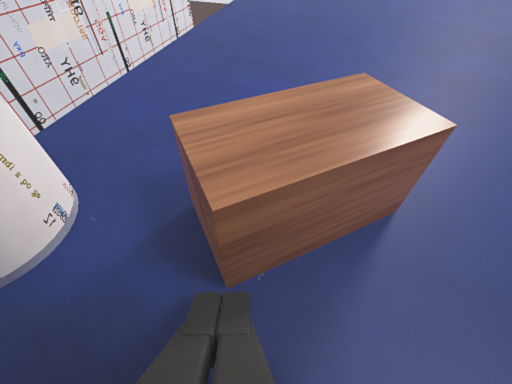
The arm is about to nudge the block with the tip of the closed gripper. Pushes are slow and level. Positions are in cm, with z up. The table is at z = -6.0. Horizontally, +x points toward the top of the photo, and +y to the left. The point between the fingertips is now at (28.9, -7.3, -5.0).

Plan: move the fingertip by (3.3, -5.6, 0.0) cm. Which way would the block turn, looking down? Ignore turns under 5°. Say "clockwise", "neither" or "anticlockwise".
neither

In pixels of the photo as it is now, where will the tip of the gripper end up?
(353, 229)

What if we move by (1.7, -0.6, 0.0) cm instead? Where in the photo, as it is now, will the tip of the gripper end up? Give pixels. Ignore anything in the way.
(241, 263)

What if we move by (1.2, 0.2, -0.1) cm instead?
(221, 276)

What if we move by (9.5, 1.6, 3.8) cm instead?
(201, 82)
